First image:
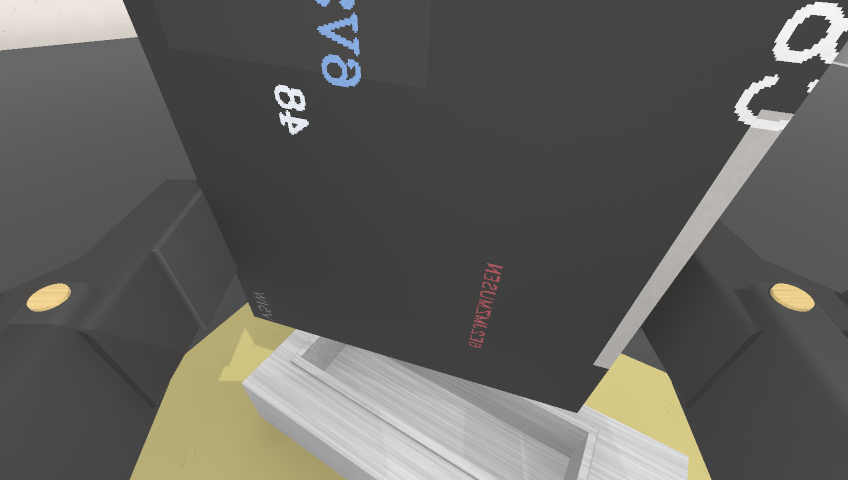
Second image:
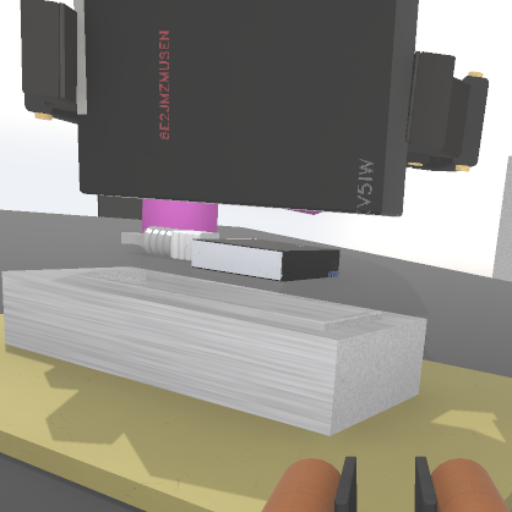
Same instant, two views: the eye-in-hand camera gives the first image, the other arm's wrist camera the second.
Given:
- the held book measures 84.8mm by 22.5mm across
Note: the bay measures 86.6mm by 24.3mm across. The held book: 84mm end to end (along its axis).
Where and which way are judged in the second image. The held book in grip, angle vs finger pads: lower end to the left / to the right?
Right

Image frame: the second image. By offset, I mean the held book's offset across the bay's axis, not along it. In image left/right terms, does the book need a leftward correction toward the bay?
Yes

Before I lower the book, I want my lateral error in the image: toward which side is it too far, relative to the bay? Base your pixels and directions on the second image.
The right.

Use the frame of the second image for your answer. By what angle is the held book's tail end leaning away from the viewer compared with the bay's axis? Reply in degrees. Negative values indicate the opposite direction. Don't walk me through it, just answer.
1

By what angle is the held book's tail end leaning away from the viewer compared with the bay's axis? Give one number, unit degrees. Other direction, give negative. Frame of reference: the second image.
1

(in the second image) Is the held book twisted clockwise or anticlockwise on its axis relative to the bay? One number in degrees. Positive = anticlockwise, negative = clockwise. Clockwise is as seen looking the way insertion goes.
14

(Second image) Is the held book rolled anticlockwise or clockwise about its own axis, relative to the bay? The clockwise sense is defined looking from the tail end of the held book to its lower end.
Anticlockwise

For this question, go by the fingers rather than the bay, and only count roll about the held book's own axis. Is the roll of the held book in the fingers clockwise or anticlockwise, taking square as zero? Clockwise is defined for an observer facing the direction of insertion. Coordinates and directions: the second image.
Clockwise

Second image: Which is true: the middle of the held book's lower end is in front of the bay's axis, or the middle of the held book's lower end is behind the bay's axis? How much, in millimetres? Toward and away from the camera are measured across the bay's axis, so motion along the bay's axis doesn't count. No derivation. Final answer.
6.8 mm in front

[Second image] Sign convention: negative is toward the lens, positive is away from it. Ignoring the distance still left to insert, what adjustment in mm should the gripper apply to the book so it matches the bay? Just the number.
6.8
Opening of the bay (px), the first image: x=434, y=392
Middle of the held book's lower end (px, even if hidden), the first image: x=415, y=326
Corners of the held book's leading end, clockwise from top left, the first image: x=297, y=264, x=574, y=337, x=574, y=411, x=257, y=316
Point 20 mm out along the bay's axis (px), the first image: x=437, y=355
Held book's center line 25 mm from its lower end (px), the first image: x=418, y=262
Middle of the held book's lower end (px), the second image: x=242, y=205
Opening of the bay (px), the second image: x=220, y=291
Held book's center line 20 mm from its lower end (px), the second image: x=243, y=128
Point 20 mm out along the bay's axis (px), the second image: x=222, y=221
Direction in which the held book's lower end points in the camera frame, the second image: [-0.07, 0.97, 0.22]
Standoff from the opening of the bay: 25.0 mm
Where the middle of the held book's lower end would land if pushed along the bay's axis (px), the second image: x=238, y=296
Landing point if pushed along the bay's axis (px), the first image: x=414, y=374
